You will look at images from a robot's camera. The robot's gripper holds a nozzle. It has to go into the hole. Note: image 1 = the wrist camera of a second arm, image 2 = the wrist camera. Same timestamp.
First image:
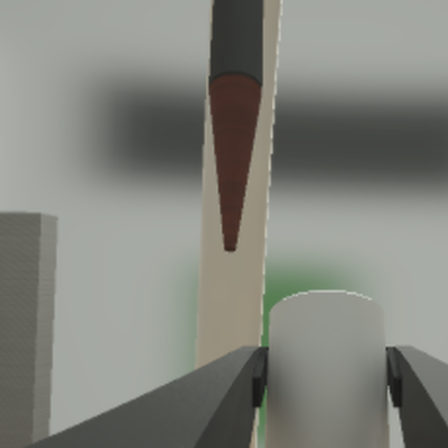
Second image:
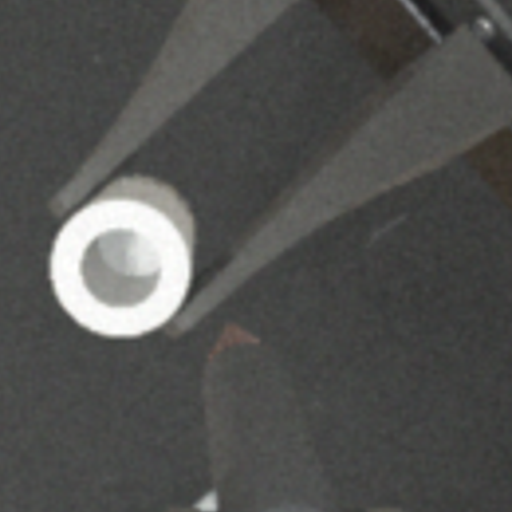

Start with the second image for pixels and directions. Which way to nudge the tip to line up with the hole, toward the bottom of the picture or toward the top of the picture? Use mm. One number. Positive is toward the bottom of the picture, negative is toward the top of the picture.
-9.0
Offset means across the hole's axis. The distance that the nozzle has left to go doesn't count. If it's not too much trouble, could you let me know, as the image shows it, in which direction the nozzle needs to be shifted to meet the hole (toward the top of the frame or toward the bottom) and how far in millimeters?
Toward the top of the frame, 9.0 mm
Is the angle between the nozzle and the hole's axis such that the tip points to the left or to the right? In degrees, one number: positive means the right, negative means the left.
-2
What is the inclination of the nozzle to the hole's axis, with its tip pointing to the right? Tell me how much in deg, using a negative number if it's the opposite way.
-2
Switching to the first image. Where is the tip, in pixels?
(230, 249)
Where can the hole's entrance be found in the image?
(327, 314)
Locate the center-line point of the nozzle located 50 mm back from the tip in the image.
(236, 54)
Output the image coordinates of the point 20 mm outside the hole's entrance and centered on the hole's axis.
(327, 228)
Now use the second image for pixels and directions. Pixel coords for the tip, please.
(232, 331)
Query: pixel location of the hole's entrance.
(120, 268)
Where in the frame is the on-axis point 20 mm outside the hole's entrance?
(111, 286)
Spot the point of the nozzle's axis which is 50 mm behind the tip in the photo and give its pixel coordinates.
(249, 400)
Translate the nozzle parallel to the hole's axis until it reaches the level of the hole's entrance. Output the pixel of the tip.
(231, 319)
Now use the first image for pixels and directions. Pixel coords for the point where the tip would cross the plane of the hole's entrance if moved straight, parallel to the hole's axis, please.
(226, 297)
